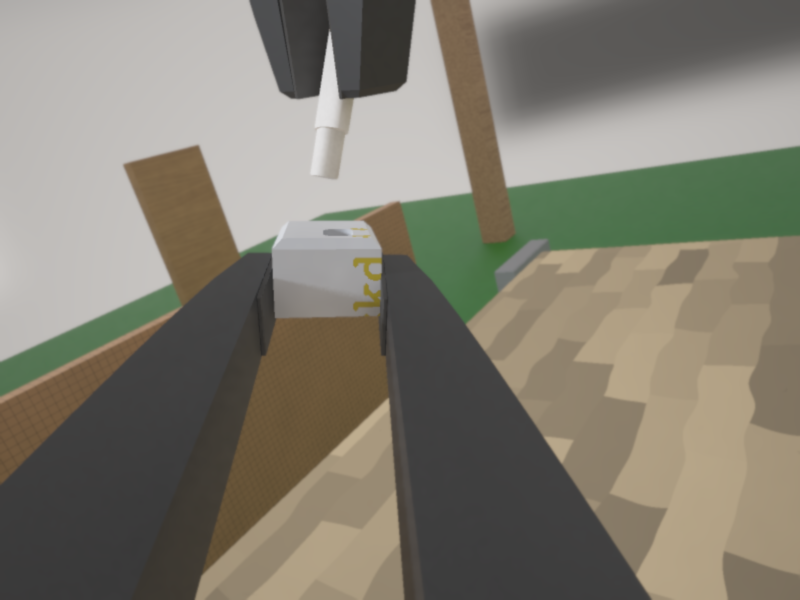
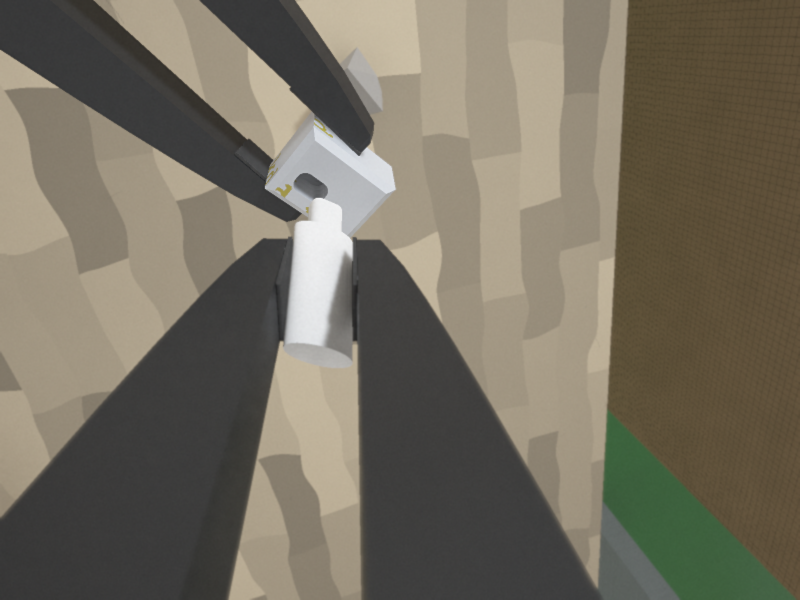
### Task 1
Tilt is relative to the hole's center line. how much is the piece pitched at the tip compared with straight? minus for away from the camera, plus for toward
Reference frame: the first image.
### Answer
+7°

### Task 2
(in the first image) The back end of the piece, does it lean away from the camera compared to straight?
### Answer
Yes

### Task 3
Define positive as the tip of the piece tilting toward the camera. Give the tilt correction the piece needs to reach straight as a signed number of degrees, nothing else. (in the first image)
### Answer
-7

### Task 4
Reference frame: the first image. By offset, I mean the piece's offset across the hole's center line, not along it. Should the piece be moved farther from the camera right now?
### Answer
No

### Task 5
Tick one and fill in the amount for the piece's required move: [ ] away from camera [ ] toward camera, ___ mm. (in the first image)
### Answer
Toward camera, 2.9 mm

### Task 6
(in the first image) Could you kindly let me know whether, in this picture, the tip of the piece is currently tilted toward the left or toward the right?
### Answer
The tip is tilted toward the left.

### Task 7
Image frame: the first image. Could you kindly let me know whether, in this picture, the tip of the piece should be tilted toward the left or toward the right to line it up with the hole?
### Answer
The tip should be tilted toward the right.

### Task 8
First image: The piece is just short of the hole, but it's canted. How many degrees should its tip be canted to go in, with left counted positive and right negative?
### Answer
-10°

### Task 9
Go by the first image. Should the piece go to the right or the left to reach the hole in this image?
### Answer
The right

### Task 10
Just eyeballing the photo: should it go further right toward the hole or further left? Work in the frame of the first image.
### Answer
It should go further right.

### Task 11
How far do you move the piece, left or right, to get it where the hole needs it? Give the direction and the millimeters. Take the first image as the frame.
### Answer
2.7 mm right
